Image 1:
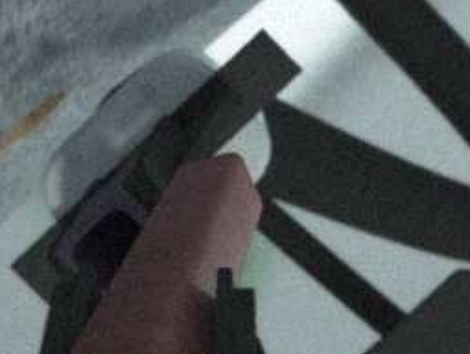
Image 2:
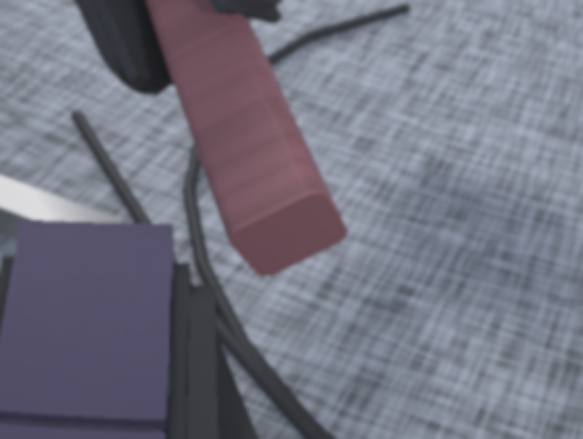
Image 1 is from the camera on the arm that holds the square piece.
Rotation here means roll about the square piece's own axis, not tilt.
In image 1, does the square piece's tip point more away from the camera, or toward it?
Away
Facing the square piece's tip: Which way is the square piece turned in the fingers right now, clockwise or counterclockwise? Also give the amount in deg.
21° clockwise
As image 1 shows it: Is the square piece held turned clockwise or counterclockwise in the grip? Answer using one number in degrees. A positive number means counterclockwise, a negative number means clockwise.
21
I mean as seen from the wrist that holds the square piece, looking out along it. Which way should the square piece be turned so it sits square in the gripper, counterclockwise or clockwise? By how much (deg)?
21° clockwise
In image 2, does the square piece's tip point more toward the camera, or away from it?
Toward
